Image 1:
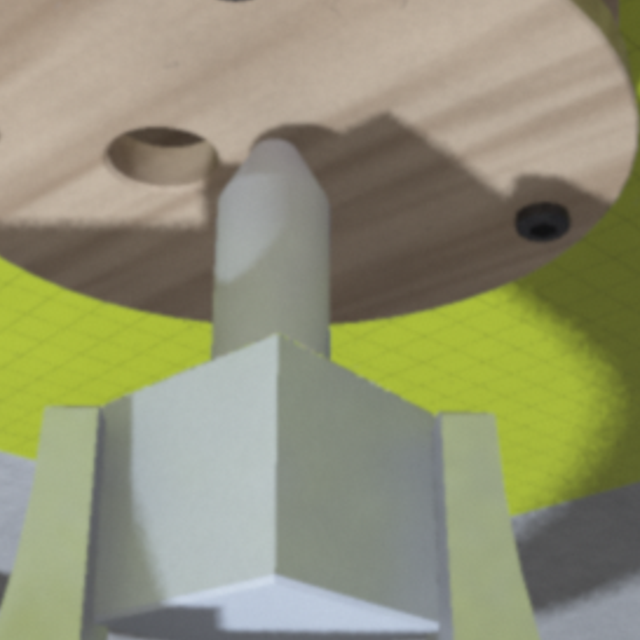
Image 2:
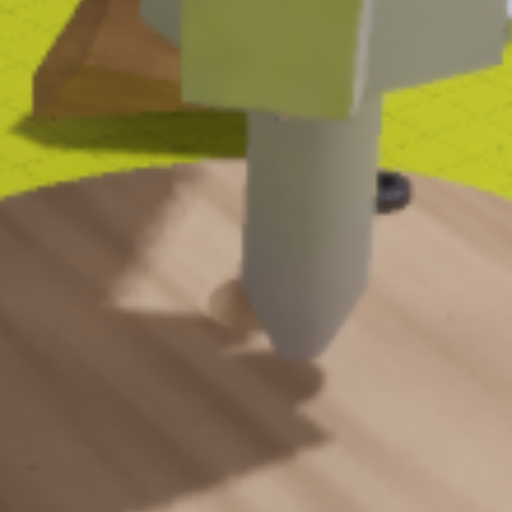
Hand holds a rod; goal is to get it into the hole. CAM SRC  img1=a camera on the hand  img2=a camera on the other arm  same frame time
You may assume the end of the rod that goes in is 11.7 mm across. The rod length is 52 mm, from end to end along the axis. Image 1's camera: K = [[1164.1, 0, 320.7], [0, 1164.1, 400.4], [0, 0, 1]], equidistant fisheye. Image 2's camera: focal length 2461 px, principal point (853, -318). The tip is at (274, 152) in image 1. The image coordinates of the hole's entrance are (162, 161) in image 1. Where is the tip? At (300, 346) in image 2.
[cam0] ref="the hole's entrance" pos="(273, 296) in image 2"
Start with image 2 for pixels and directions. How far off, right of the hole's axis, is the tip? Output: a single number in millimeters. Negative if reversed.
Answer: +3
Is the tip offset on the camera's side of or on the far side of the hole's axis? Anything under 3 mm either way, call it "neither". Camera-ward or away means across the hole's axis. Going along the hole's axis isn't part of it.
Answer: camera's side
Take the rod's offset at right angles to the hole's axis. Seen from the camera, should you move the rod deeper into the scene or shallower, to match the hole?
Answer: Deeper
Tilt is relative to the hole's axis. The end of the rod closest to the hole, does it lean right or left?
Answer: It leans left.
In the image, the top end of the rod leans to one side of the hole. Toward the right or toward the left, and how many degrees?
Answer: Toward the right, 2.3°
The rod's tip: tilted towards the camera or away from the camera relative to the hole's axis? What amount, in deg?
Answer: 1.1 degrees away
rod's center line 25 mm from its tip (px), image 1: (270, 359)
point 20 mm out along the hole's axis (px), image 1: (149, 319)
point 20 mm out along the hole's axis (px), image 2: (276, 107)
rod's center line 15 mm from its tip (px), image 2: (310, 200)
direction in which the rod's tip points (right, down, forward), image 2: [-0.12, 0.96, 0.25]
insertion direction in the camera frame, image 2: [-0.08, 0.97, 0.25]
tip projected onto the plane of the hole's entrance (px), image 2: (300, 366)
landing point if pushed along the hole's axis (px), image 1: (275, 137)
